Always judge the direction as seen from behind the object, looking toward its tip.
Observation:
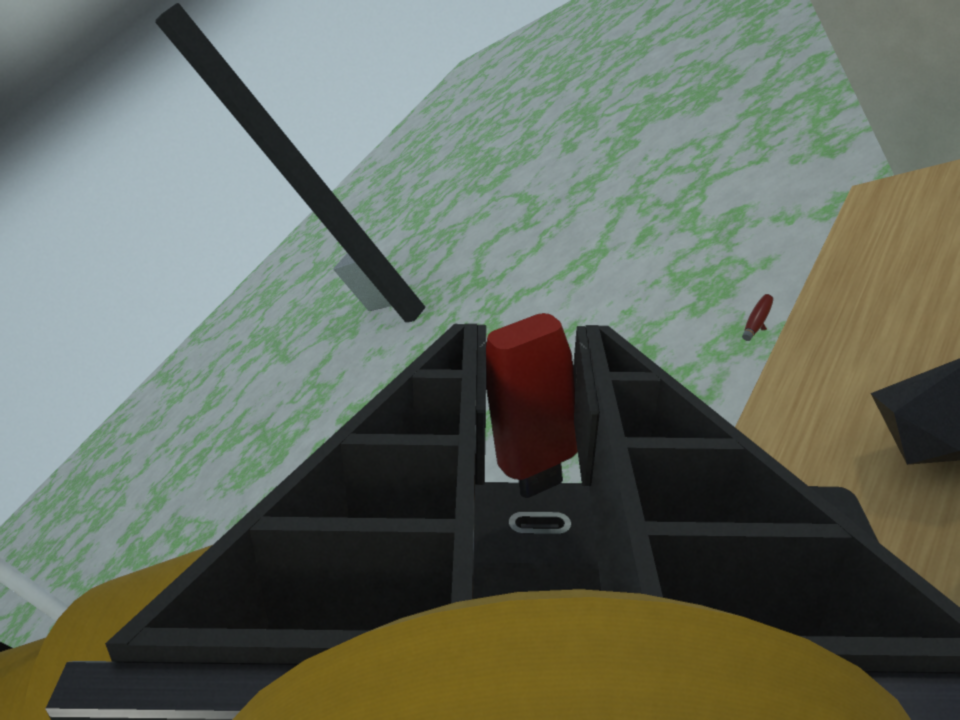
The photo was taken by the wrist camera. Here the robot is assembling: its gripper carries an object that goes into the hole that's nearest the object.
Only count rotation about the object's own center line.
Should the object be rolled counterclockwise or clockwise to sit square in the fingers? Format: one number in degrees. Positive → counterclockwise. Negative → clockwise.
-27
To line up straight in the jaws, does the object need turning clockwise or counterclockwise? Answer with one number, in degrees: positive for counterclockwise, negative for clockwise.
-27
